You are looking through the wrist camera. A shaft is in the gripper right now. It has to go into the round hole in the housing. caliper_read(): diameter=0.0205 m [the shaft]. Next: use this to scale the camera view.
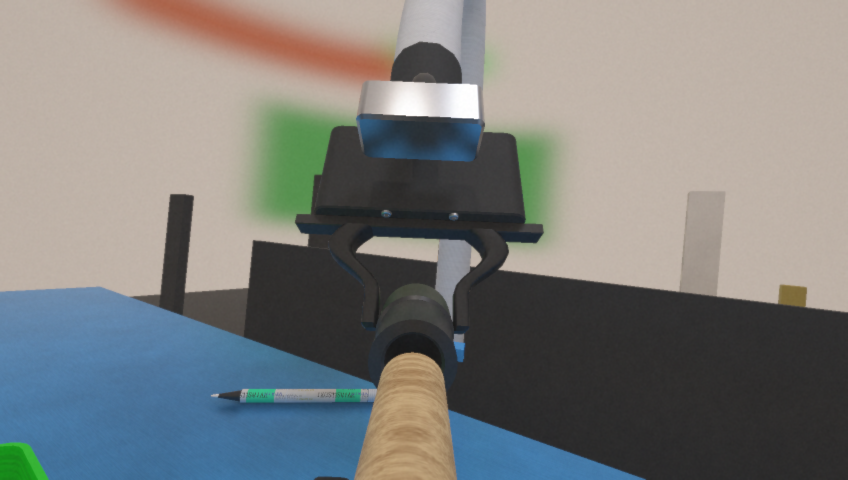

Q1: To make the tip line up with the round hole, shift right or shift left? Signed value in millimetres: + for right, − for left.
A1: 0
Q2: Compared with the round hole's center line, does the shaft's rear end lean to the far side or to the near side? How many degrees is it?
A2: 0°
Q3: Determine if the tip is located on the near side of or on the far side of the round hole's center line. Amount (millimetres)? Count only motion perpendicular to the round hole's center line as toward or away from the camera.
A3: far side, 1 mm
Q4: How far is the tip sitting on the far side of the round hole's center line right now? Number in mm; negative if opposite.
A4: 1
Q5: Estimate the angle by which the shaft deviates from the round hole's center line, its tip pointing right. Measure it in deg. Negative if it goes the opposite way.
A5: 0
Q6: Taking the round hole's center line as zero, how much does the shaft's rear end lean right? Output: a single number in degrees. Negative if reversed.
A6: 0
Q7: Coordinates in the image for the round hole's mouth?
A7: (412, 363)
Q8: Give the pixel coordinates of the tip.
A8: (412, 381)
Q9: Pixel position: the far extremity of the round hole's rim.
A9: (411, 391)
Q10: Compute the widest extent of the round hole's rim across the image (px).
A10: 58 px
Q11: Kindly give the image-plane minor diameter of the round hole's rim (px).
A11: 56 px
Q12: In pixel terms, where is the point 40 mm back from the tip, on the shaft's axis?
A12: (406, 473)
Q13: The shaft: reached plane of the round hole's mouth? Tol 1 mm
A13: no
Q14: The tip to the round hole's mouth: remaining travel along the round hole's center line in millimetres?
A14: 12 mm
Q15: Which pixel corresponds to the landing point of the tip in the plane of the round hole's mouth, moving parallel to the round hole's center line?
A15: (413, 365)
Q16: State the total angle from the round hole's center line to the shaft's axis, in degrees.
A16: 0°
